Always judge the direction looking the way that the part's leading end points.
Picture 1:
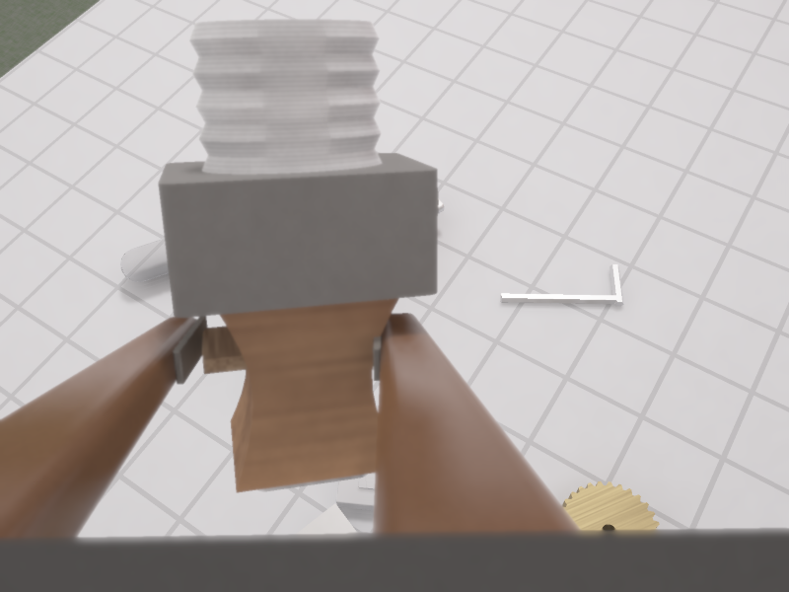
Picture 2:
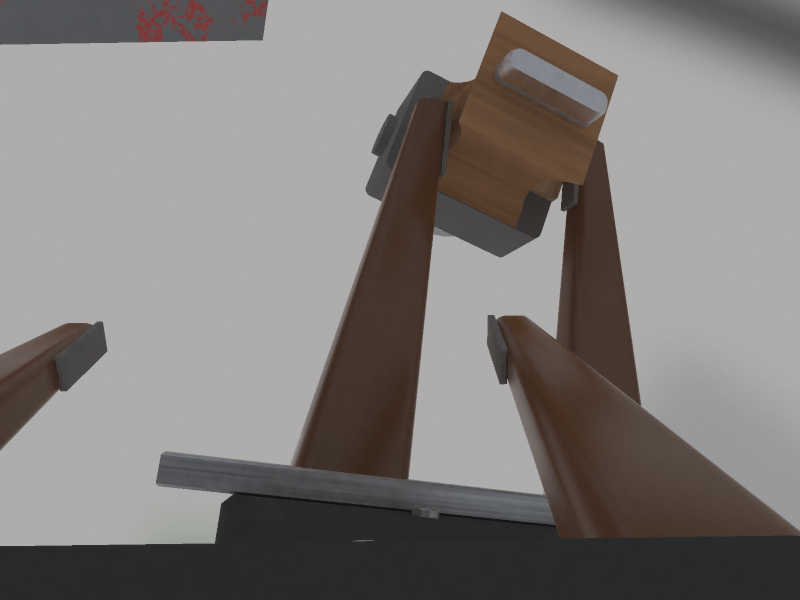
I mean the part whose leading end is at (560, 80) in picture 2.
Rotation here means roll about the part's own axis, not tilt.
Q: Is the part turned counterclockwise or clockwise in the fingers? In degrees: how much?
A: counterclockwise, 14°
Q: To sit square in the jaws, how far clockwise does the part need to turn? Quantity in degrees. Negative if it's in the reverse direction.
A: 14
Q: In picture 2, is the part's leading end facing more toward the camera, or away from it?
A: toward
